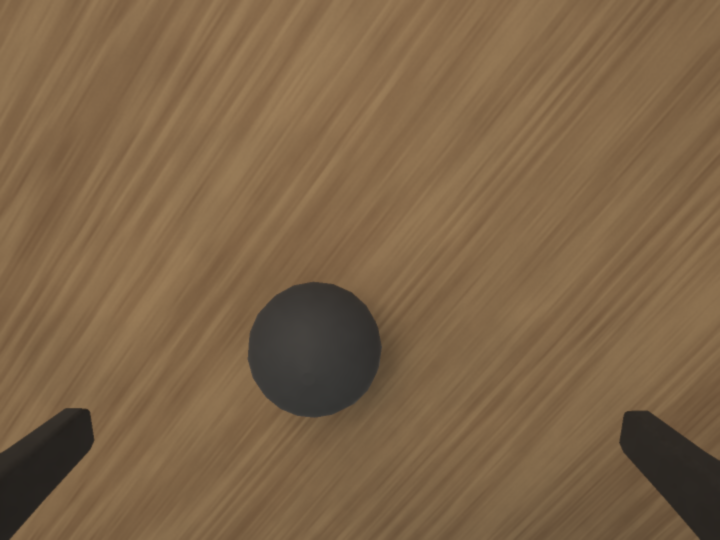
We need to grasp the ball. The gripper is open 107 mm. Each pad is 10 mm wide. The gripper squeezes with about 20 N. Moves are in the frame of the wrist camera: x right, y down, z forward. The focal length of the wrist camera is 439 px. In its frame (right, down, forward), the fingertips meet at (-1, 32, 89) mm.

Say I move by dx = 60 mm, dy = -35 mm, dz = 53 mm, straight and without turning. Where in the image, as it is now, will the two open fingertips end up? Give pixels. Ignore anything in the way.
(378, 257) and (708, 259)

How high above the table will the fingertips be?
9 mm

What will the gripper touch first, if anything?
The ball

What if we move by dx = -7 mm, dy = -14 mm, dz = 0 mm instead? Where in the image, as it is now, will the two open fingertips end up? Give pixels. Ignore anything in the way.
(56, 358) and (585, 361)

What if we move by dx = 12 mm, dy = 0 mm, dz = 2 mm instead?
(154, 422) and (671, 424)
